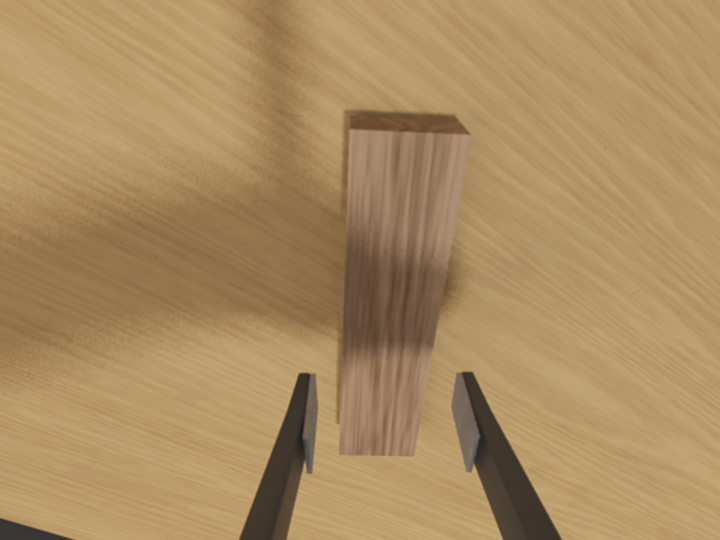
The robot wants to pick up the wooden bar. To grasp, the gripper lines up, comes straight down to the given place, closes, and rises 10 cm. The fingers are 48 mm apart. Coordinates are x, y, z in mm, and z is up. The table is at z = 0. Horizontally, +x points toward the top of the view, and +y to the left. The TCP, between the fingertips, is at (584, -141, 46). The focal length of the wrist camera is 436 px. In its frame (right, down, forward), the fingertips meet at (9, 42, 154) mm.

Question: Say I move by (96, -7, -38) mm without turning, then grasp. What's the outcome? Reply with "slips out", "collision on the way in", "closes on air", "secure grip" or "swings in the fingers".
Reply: closes on air

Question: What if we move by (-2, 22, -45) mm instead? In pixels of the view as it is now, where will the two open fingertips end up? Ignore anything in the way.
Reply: (275, 317) and (384, 316)

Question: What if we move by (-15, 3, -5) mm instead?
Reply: (311, 409) and (437, 408)
